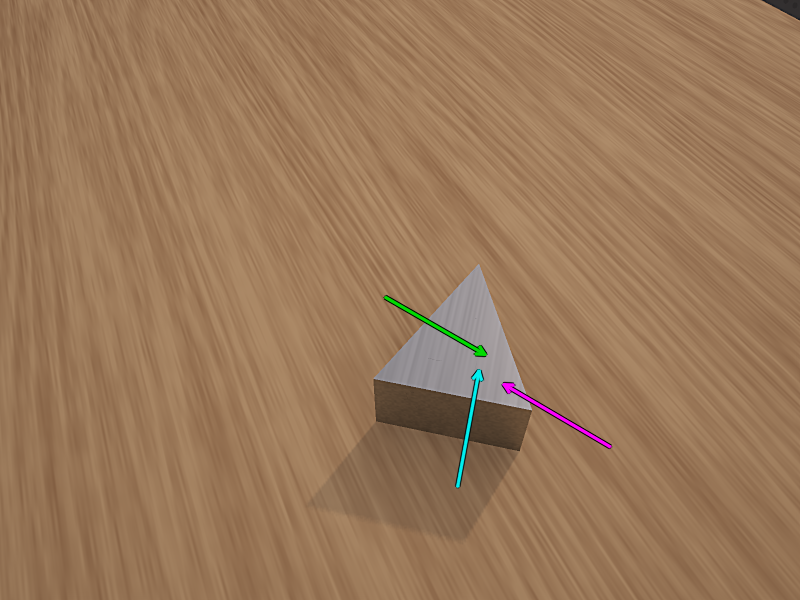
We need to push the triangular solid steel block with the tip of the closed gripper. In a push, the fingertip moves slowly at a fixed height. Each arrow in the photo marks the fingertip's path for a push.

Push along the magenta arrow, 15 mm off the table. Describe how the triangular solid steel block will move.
It slides, and turns clockwise by about 20° (seen from above).
